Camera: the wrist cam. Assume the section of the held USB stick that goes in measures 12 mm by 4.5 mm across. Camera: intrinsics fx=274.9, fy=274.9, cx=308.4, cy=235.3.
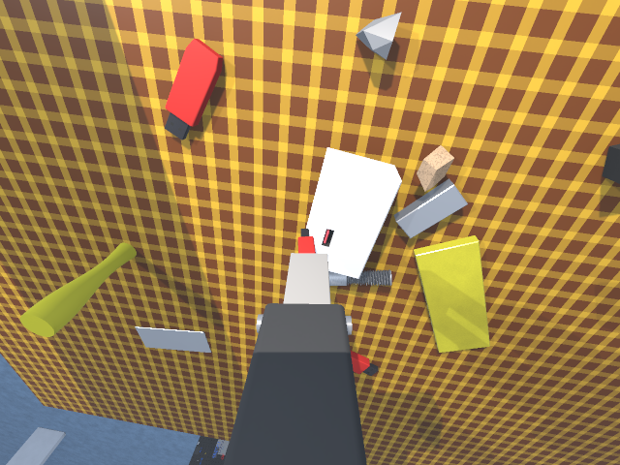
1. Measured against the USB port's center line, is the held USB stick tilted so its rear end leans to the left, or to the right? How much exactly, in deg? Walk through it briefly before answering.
Tip at (304, 237)
10 mm back along its center line: (305, 247)
If it were straight, that would be at (302, 247)
The difference has a component of 3.5 px to the right
At about 1.87 px/mm, that's 3.5 / 1.87 = 1.9 mm
Its rear end leans asin(1.9 / 10) = 11° that way, so its tip points to the left
Answer: right, 11 deg

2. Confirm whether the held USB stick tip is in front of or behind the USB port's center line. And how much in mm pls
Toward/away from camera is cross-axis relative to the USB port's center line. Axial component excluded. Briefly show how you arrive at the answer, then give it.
Tip at (304, 237), USB port at (327, 238)
Gap along the axis ≈ 11.5 mm
Pushed straight in, it lands at (307, 227)
Its miss has a component of 6.9 px toward the viewer
Scale that way ≈ 1.41 px/mm
Offset = 6.9 / 1.41 = 4.9 mm
Answer: in front, 4.9 mm

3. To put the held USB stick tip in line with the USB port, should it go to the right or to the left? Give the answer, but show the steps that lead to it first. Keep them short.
Tip at (304, 237), USB port at (327, 238)
Gap along the axis ≈ 11.5 mm
Pushed straight in, it lands at (307, 227)
Its miss has a component of 22.1 px to the left
Scale that way ≈ 1.66 px/mm
Offset = 22.1 / 1.66 = 13.3 mm
Answer: right

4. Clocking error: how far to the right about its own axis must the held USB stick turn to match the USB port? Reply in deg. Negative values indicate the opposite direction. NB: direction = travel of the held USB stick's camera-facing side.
13

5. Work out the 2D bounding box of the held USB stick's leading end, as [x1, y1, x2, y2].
[300, 228, 308, 246]

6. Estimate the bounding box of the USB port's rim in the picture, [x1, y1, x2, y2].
[321, 228, 334, 247]

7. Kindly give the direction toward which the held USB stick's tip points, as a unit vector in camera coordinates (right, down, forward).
[-0.06, -0.56, 0.83]

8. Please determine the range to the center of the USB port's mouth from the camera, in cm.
16.8 cm

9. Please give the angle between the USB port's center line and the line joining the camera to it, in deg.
32 deg

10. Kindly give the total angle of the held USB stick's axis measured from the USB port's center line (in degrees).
11 deg
